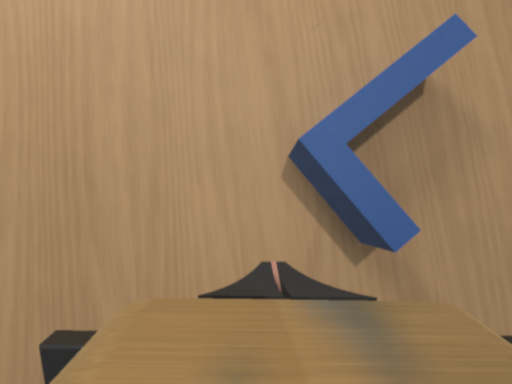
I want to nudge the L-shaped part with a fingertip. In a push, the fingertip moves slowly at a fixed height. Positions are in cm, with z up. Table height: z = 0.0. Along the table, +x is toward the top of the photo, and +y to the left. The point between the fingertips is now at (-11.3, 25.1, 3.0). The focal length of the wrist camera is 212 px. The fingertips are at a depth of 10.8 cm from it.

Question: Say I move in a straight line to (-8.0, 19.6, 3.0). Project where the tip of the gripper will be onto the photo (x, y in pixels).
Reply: (376, 207)

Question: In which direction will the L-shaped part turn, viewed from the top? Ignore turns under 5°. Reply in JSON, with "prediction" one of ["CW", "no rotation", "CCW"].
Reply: {"prediction": "CCW"}
